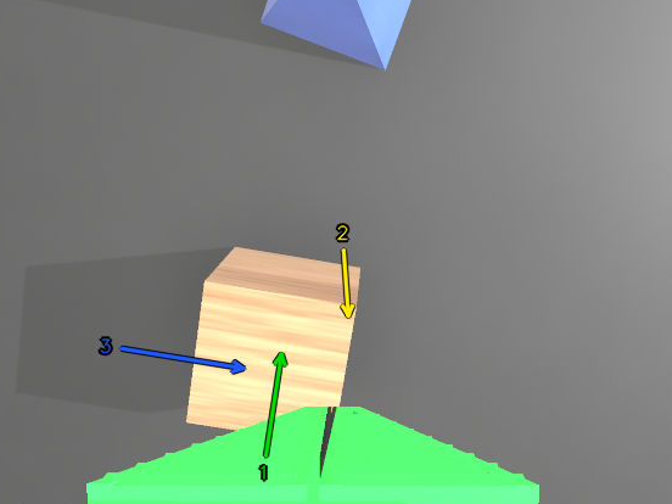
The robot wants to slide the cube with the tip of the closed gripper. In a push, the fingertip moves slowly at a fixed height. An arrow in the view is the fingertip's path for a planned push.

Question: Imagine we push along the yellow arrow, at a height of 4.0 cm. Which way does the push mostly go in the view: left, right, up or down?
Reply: down

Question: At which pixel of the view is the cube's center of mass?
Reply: (280, 338)

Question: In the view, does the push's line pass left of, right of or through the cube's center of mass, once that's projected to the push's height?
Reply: Right of it

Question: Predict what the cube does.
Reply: It slides, and turns clockwise by about 20° (seen from above).
